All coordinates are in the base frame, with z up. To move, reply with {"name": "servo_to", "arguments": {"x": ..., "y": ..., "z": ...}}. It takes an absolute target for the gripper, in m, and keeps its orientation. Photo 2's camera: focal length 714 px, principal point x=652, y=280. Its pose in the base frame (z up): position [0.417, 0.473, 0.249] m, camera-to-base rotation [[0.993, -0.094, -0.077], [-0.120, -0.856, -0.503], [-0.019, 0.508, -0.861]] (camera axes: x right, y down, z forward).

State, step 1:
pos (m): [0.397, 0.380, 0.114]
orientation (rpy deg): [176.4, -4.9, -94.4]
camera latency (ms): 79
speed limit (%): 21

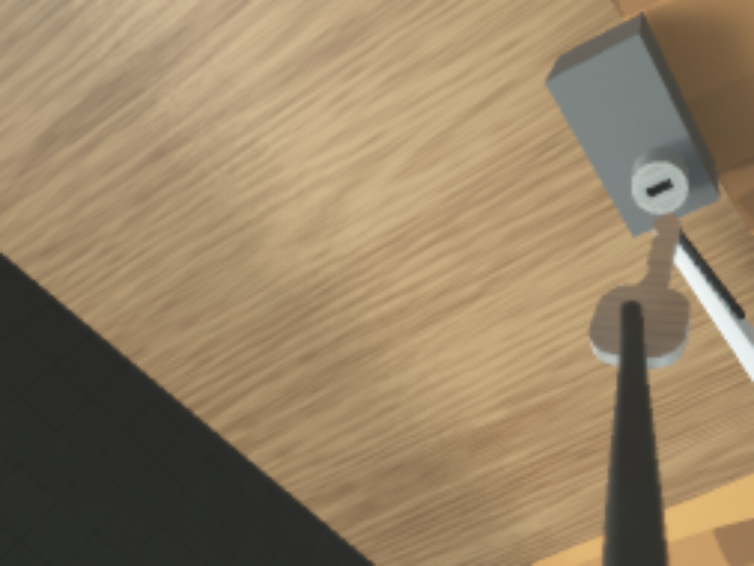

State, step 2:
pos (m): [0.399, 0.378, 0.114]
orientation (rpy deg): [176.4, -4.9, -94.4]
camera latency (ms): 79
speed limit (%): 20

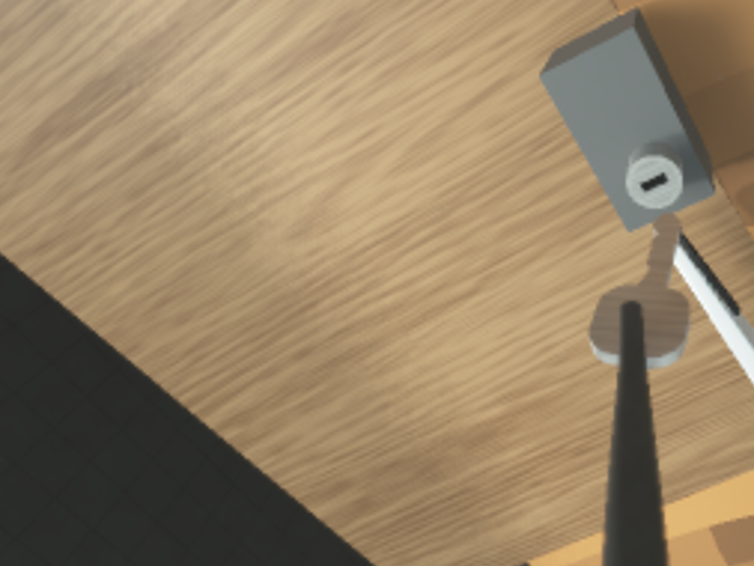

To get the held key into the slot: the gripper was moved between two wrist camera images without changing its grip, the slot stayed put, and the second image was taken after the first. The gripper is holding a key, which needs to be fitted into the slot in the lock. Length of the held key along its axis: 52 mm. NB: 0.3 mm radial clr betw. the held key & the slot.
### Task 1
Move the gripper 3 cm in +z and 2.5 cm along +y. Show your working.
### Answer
Now at [0.399, 0.378, 0.114]
Move by [0.000, 0.025, 0.030]
x: 0.399 + 0.000 = 0.399
y: 0.378 + 0.025 = 0.403
z: 0.114 + 0.030 = 0.144
Answer: {"name": "servo_to", "arguments": {"x": 0.399, "y": 0.403, "z": 0.144}}
